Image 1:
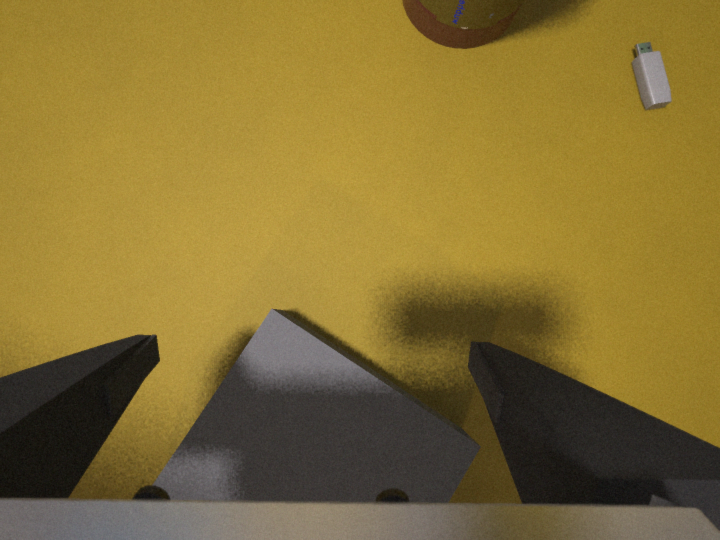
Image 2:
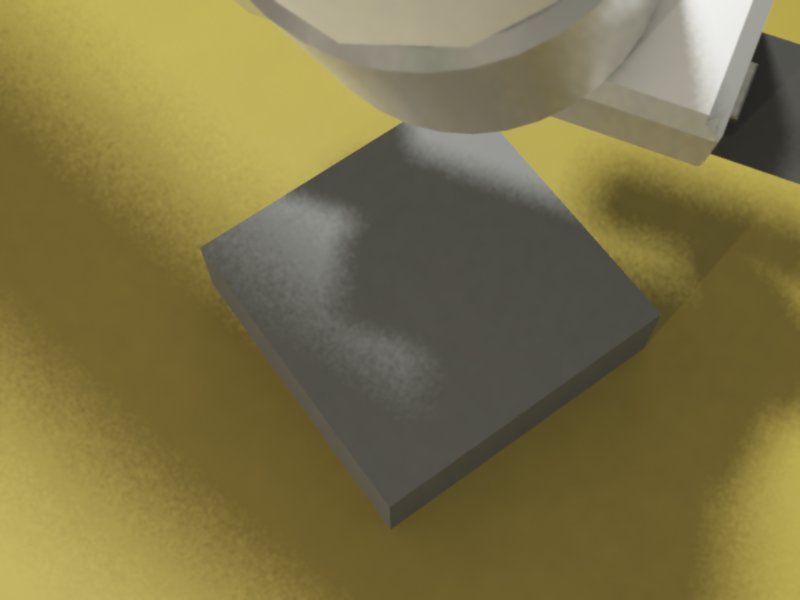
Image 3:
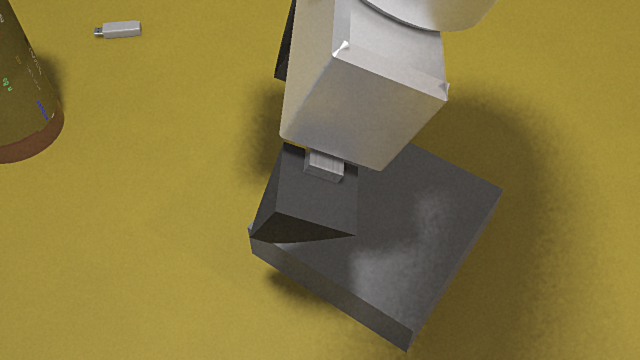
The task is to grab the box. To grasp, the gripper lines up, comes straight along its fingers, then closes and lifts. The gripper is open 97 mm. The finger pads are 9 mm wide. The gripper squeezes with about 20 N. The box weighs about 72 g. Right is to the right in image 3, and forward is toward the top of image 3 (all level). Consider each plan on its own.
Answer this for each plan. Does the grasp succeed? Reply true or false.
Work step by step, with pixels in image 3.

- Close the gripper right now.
Open fingertips: (260, 231) and (281, 80)
Their height above the table: 68 mm
Way in: clear.
Between the pads: nothing. They close 91 mm to the side of it.
Answer: false

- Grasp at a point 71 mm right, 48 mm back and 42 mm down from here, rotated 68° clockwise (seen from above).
Open fingertips: (322, 302) and (496, 246)
Their height above the table: 27 mm
Way in: clear.
The fingers overlap it by 3 mm from their tips.
They meet a corner or a slope.
That's too steep for friction to hold.
Answer: false
